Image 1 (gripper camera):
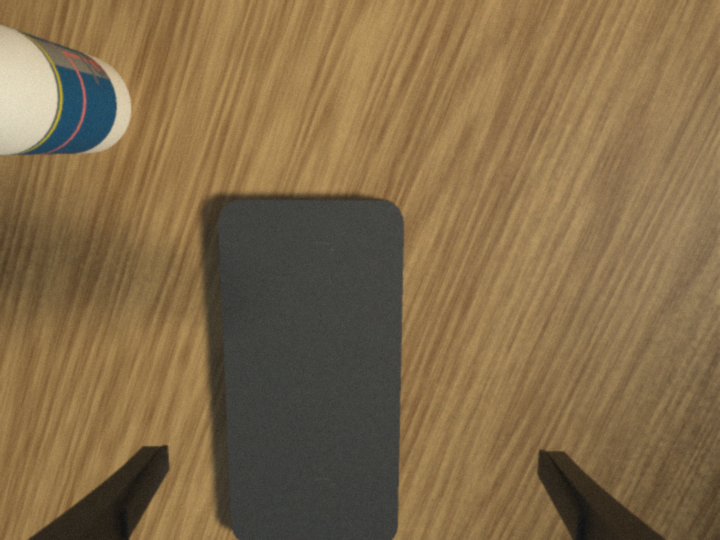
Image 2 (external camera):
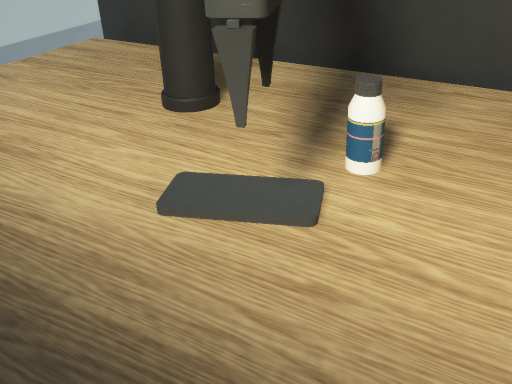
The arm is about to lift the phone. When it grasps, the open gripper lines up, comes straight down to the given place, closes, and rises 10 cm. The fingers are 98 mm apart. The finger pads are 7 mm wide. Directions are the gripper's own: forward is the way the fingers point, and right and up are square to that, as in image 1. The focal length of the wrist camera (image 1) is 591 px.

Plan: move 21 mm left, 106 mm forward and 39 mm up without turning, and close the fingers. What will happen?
It's held firmly, and lifts cleanly.

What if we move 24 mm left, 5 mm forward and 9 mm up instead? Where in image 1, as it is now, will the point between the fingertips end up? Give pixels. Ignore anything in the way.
(266, 419)

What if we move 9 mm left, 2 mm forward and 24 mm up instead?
(320, 371)
